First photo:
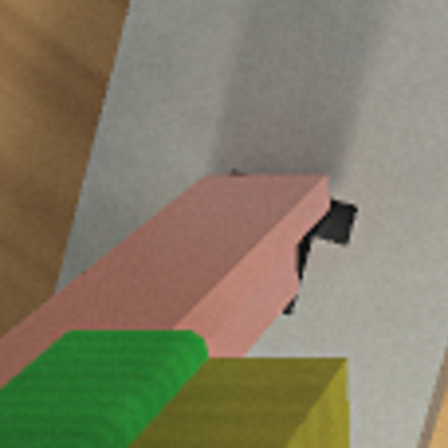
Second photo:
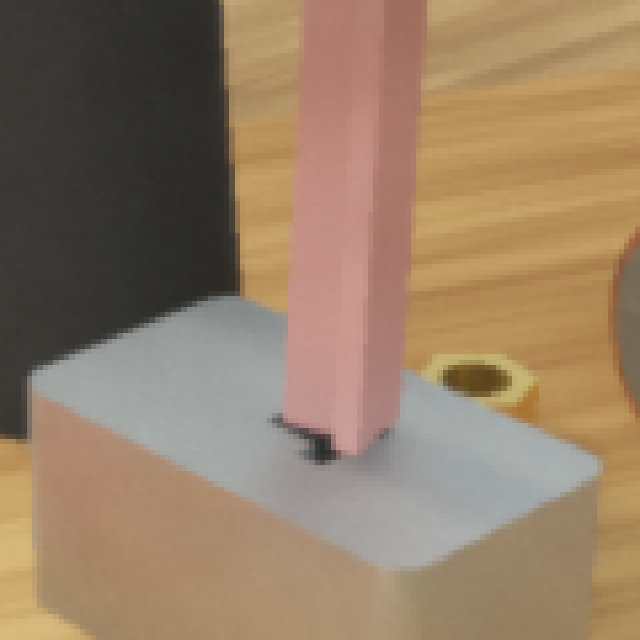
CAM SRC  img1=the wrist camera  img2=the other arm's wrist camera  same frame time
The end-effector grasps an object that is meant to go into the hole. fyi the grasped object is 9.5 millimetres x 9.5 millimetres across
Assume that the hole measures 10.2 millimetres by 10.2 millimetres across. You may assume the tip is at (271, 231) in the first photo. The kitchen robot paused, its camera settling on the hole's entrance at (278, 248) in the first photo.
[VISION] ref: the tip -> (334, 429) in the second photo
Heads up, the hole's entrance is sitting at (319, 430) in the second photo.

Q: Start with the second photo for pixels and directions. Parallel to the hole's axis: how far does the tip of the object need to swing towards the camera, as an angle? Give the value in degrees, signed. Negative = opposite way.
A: -2
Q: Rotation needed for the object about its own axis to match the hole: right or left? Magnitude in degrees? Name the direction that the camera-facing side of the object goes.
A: 17° left
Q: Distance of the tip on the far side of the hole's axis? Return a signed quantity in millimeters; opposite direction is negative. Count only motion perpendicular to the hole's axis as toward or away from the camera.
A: -0.3
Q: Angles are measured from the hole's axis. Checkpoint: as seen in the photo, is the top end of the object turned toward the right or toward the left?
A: right
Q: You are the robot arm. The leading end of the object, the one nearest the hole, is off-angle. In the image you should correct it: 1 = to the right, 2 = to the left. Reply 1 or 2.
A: 1
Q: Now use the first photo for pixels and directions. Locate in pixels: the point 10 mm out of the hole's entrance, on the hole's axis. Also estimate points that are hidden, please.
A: (247, 287)
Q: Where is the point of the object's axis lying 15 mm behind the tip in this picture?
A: (214, 288)
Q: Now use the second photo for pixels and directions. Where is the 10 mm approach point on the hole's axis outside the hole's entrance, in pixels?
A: (321, 340)
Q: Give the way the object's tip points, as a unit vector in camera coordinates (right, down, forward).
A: [-0.06, 0.90, 0.43]
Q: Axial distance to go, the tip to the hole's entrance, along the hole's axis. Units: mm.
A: 0.4 mm
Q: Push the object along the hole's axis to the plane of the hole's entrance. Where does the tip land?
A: (334, 432)
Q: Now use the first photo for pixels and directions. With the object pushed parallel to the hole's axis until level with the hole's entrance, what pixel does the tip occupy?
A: (273, 230)
